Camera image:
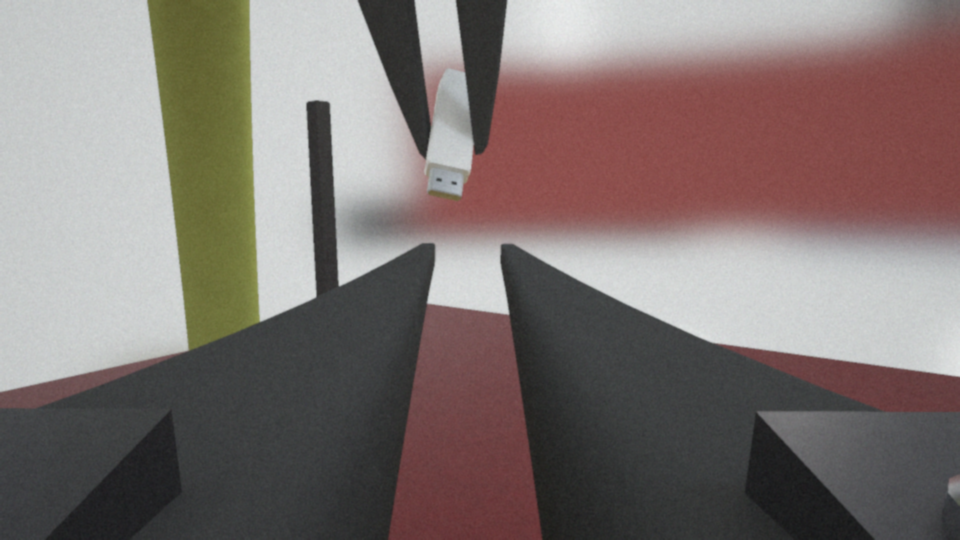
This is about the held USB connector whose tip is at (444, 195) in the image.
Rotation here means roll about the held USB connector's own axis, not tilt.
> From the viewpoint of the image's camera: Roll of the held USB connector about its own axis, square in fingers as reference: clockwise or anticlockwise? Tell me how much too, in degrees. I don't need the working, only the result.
25° clockwise
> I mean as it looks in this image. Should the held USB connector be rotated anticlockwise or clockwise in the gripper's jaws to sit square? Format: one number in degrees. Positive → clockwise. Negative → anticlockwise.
-25
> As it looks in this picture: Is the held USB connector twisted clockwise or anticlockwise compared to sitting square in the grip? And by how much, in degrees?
25° clockwise
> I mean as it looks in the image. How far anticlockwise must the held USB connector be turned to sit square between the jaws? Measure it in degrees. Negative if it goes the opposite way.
25
